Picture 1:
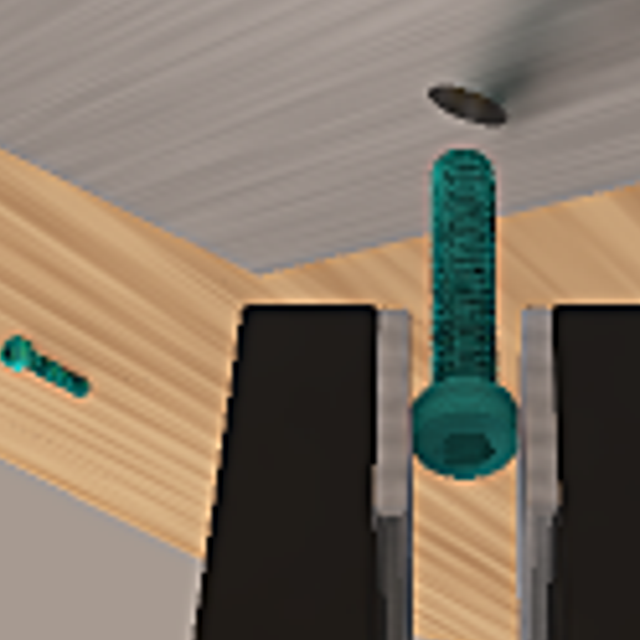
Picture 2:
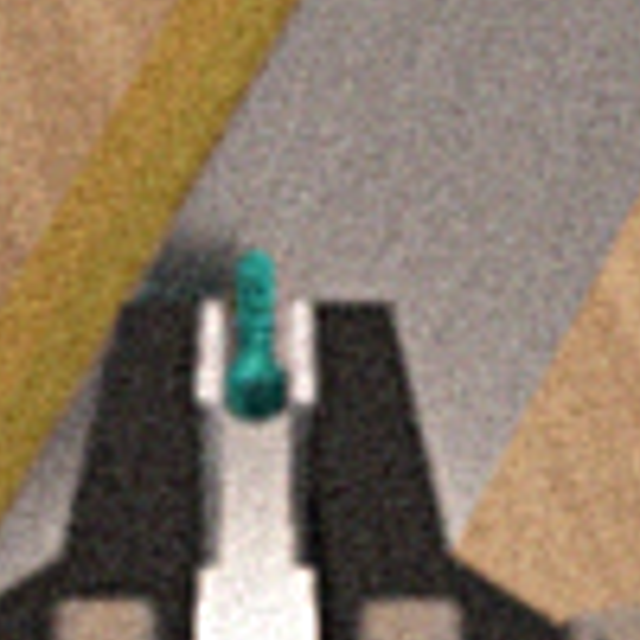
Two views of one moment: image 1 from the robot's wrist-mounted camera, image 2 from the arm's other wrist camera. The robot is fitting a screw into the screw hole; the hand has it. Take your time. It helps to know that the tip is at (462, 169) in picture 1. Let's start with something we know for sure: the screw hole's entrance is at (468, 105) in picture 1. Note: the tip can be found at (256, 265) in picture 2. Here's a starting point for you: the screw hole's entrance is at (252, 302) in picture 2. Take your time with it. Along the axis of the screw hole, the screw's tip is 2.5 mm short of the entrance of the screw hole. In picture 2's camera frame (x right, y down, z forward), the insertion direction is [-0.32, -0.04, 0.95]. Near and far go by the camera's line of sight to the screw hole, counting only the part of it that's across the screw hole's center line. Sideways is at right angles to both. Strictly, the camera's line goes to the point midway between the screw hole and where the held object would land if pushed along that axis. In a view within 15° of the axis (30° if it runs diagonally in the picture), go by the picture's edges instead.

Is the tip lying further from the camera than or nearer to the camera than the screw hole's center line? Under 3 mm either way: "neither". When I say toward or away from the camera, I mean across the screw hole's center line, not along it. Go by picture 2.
neither
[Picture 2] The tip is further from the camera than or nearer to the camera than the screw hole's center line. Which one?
nearer
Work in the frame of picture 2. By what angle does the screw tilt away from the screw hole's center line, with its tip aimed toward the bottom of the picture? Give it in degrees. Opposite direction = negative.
-31
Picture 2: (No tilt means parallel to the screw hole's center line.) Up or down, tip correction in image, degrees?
Down 31°
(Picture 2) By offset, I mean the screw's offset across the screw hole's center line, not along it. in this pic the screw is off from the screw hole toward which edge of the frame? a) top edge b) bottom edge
a
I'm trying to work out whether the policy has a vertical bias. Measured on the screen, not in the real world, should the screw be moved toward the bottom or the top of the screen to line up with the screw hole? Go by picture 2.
Bottom
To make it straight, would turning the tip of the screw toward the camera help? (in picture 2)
Yes
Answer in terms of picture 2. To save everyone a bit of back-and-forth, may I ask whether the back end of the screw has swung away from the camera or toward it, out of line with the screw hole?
Toward
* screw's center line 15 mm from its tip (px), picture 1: (464, 347)
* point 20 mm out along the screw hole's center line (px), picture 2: (320, 333)
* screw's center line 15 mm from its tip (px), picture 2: (256, 349)
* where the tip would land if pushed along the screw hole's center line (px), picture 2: (248, 262)
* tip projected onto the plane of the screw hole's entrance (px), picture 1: (475, 133)
